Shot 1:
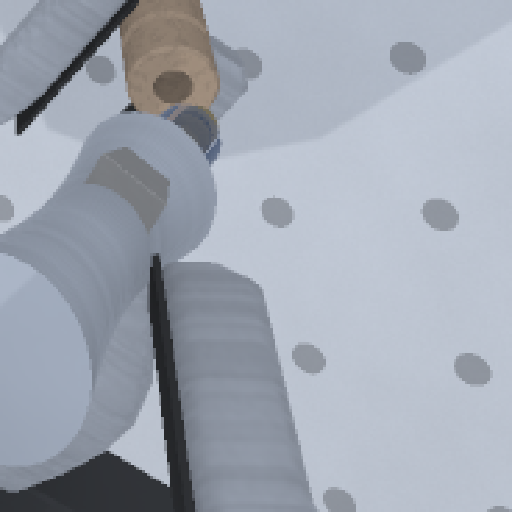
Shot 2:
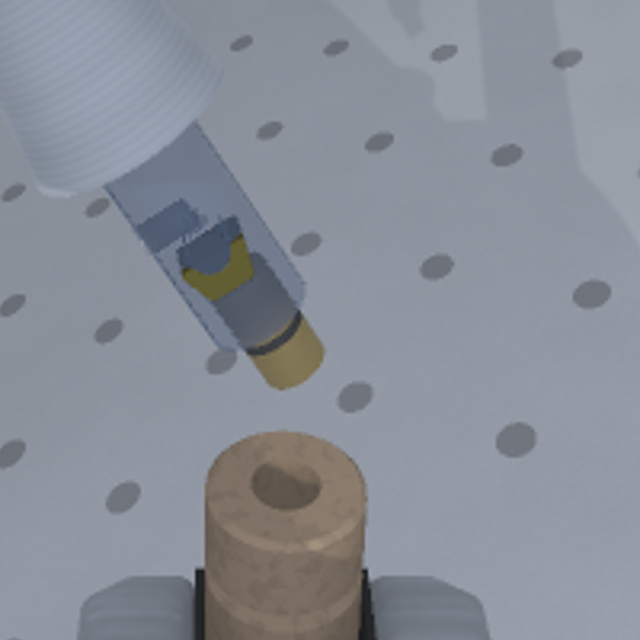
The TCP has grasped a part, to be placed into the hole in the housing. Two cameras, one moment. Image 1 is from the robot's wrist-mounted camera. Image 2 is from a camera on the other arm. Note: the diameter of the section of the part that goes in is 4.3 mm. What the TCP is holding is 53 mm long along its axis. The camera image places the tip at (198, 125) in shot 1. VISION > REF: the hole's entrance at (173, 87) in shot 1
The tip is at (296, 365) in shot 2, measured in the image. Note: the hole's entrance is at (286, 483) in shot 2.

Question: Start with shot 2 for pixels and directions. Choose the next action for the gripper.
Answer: Tilt the part's tail end 32° right, pivoting on its tip. Shift the part 2.1 mm to the near side. Then guide it straight in.
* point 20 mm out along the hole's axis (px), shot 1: (198, 223)
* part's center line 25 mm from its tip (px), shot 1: (126, 207)
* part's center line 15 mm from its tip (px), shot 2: (171, 184)
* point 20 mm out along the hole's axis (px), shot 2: (294, 218)
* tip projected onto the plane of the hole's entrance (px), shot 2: (293, 460)
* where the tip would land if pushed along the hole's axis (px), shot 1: (189, 77)
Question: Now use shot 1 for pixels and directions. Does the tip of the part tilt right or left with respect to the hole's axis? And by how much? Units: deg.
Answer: right, 18°
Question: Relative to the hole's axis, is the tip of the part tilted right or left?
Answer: right
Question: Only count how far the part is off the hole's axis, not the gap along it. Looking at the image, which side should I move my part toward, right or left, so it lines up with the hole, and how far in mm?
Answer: Left, 1.9 mm
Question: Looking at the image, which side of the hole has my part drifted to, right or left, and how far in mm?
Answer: Right, 1.9 mm
